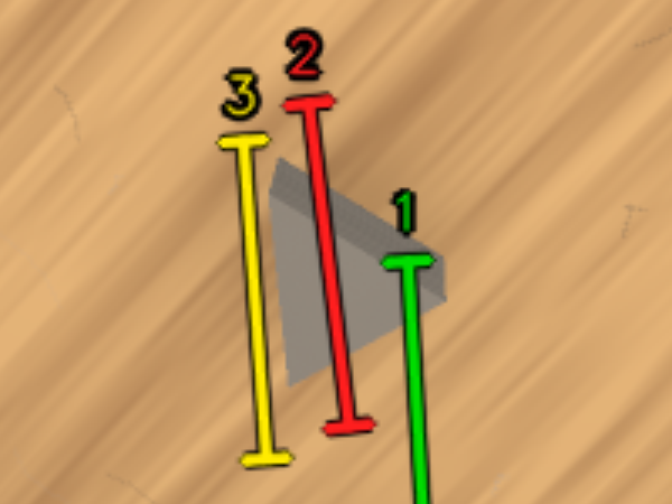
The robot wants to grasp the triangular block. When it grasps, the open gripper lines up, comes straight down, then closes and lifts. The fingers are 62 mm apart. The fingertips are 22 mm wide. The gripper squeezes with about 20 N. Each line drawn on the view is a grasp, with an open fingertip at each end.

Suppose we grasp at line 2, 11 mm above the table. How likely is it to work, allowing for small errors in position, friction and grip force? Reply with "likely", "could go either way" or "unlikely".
likely
